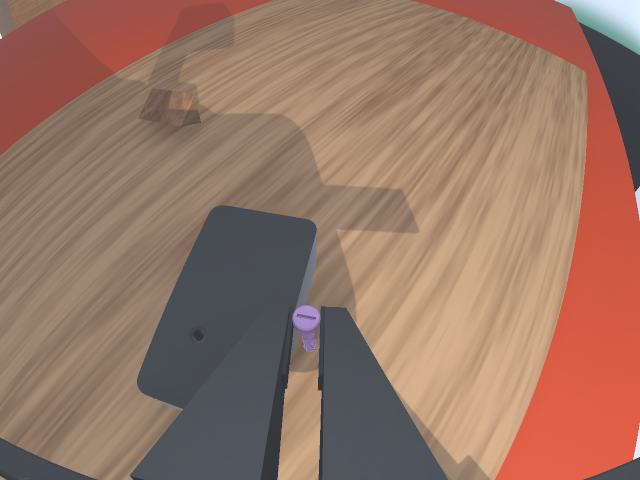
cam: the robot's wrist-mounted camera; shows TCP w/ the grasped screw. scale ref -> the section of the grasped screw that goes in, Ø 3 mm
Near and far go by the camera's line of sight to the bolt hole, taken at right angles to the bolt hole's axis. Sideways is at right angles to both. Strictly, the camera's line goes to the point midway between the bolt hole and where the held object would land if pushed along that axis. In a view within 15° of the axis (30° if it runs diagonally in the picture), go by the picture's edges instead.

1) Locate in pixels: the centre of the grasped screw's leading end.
(309, 346)
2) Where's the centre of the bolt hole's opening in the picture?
(197, 334)
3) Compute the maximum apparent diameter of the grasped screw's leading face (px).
12
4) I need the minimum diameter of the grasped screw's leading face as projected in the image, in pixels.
11
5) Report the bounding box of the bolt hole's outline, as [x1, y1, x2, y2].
[191, 328, 203, 340]
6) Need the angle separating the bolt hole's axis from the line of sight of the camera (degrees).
27
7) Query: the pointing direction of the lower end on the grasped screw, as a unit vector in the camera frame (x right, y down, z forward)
[0.01, 0.61, 0.79]
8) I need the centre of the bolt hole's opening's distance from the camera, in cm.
9.4 cm
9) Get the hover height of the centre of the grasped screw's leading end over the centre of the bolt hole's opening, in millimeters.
1.2
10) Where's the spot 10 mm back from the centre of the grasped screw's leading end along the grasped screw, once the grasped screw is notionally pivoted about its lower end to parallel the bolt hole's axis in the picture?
(309, 332)
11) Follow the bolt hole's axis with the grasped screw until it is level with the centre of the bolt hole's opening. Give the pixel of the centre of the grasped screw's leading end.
(309, 348)
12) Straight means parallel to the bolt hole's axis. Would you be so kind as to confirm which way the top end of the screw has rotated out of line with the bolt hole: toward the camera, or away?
Away
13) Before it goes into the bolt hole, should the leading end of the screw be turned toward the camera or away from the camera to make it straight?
away
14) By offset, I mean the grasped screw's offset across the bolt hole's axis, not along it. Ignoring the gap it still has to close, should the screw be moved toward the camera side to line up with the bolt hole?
No
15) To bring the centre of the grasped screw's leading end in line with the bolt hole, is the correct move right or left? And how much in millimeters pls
24.2 mm left
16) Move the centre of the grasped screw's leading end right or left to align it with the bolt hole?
left
